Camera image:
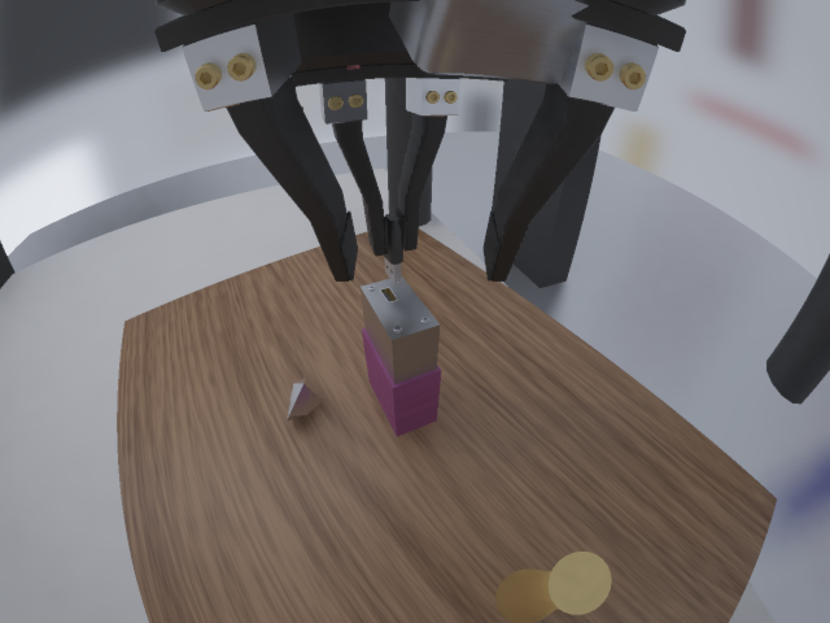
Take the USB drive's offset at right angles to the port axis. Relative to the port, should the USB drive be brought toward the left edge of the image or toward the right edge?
It should be brought toward the left edge.

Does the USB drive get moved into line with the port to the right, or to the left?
left

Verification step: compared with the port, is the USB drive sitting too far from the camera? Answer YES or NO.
YES

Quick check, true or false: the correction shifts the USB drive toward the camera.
True

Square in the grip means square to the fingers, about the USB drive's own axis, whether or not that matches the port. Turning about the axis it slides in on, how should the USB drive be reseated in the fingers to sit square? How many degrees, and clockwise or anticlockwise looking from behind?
11 degrees clockwise
